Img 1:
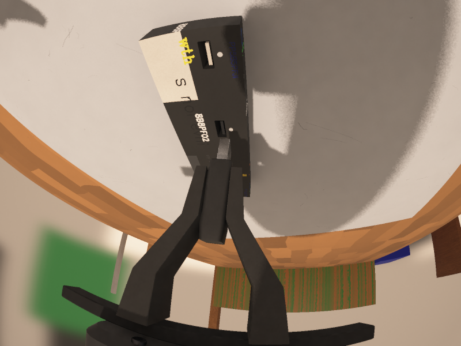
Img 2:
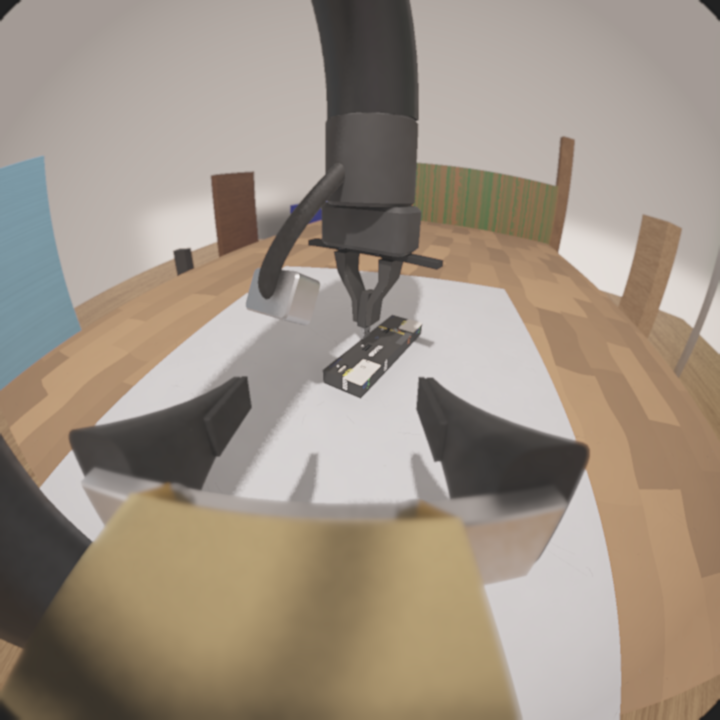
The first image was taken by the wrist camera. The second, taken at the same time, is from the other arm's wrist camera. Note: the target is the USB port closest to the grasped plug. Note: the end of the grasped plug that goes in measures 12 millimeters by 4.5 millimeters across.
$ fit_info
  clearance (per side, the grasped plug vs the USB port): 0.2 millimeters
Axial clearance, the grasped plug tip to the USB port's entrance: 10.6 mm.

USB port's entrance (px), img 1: (220, 129)
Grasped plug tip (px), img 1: (225, 145)
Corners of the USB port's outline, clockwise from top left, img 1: (214, 120), (224, 120), (227, 137), (217, 137)
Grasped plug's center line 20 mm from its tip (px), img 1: (220, 184)
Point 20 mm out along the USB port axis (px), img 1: (215, 161)
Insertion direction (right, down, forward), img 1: [0.09, -0.85, 0.52]
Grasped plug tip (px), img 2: (364, 336)
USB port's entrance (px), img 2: (367, 347)
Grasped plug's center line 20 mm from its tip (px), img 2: (366, 317)
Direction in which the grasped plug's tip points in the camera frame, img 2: [-0.10, 0.87, 0.48]
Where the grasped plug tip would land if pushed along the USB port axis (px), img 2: (364, 346)
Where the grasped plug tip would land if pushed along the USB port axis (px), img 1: (228, 129)

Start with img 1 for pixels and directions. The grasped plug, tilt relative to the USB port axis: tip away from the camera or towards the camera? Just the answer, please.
Towards

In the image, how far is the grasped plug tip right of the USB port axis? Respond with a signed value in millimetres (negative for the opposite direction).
3.7

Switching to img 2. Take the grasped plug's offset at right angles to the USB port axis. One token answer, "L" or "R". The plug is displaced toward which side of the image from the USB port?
L

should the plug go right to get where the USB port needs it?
yes

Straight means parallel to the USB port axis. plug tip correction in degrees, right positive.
5
